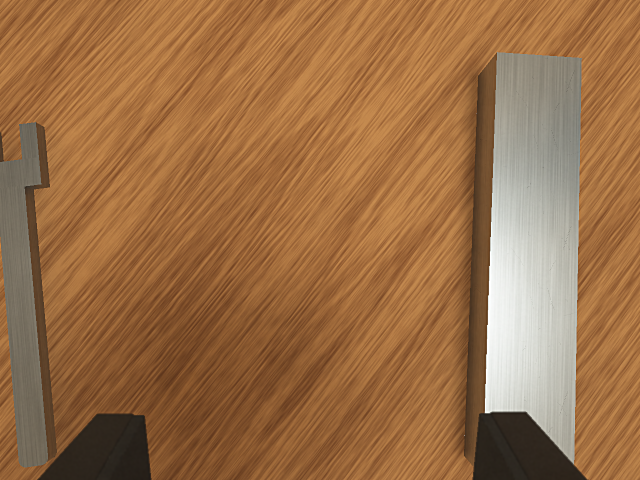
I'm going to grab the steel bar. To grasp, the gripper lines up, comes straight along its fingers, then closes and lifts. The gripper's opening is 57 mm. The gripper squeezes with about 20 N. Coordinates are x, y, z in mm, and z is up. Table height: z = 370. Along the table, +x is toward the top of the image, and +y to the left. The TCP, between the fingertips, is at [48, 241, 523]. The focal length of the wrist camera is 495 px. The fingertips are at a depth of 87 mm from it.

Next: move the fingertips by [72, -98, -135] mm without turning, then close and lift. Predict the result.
It swings in the fingers, since they grip too far from its center of mass.

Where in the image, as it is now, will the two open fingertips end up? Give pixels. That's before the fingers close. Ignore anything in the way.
[464, 191] and [586, 191]

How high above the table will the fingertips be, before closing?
18 mm
